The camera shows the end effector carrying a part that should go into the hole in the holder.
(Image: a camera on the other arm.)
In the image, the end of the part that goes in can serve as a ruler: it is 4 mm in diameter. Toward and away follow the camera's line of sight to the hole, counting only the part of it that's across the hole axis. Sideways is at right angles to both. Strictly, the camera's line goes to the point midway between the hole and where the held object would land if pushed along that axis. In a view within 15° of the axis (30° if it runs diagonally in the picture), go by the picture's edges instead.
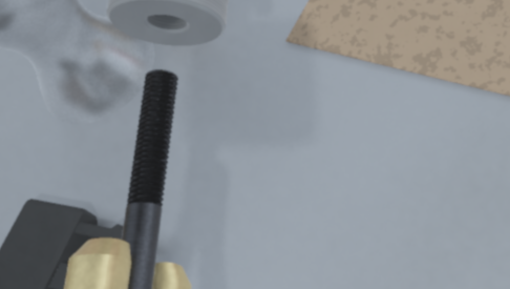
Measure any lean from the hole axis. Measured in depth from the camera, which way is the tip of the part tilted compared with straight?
Away from the camera
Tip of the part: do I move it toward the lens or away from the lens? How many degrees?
Toward the lens, 6°
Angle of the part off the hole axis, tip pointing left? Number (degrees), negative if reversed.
0
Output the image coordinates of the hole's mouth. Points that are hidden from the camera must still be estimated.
(166, 24)
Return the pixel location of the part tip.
(161, 76)
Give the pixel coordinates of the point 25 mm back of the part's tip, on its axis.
(134, 283)
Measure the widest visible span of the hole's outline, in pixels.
40 px
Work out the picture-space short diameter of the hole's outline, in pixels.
15 px
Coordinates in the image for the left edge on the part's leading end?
(144, 74)
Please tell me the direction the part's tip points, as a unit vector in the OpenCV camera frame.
[-0.05, -0.88, 0.47]
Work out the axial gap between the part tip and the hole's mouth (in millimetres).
7.1 mm
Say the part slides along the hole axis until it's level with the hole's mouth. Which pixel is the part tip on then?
(168, 24)
